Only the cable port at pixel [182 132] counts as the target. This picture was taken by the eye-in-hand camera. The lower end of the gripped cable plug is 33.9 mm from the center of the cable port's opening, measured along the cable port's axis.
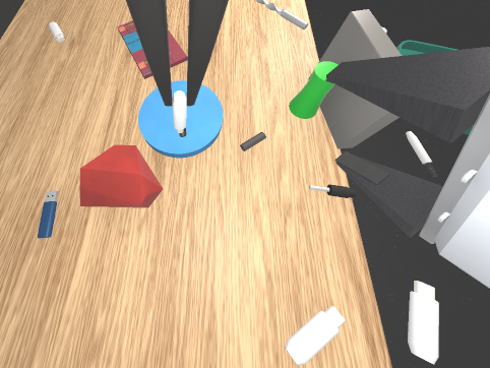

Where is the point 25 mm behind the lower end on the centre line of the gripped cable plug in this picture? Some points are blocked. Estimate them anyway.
[179, 114]
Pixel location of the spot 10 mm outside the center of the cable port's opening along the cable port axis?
[181, 128]
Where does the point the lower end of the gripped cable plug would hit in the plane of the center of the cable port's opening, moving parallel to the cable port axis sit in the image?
[182, 142]
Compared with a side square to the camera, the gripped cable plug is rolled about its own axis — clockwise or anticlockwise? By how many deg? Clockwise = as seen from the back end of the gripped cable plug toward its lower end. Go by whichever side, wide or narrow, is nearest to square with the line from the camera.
Can't tell exactly from this view: somewhere between 14° clockwise and 14° anticlockwise. A closer look or another angle would help.
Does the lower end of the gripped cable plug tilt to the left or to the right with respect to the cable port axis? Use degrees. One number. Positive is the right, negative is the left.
-6
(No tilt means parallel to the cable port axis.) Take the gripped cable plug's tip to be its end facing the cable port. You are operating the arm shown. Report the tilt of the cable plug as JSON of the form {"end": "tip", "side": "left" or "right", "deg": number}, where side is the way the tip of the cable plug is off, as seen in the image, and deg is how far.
{"end": "tip", "side": "left", "deg": 6}
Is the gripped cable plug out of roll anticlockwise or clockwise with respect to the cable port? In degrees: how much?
Can't tell exactly from this view: probably between 7° clockwise and 21° anticlockwise. A closer look or another angle would help.
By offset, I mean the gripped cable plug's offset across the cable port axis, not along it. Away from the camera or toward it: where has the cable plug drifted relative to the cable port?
Toward it
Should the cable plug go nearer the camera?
No
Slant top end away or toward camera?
toward
